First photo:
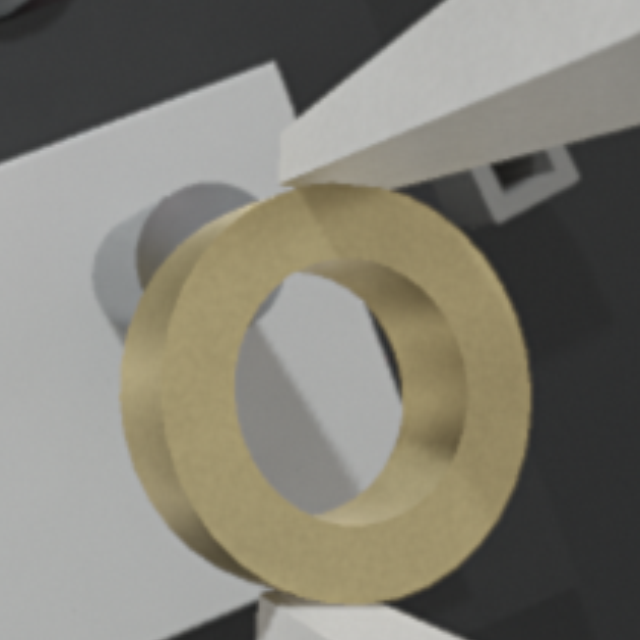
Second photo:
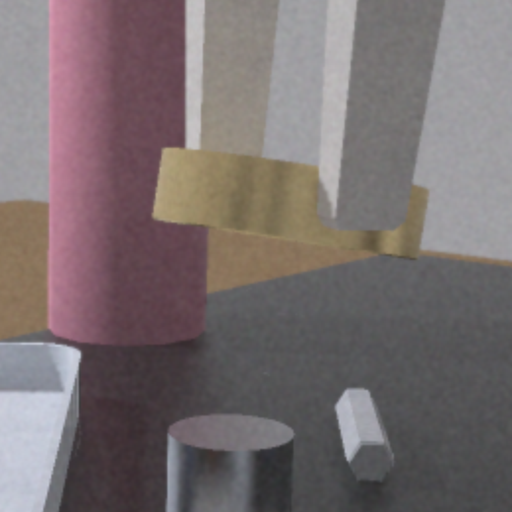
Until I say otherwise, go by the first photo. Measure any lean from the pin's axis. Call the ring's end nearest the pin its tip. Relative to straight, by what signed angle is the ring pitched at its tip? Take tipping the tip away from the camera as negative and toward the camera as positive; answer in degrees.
+11°
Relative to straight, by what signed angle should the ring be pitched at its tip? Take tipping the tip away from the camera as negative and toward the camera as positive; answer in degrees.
-11°
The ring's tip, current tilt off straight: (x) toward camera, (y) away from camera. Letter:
x
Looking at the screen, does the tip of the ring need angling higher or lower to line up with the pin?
Higher
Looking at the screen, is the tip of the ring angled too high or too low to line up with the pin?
Too low
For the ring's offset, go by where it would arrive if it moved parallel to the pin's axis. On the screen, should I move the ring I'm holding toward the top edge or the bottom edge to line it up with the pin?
top
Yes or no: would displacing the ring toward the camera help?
No
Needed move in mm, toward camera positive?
-2 mm
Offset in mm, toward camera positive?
2 mm
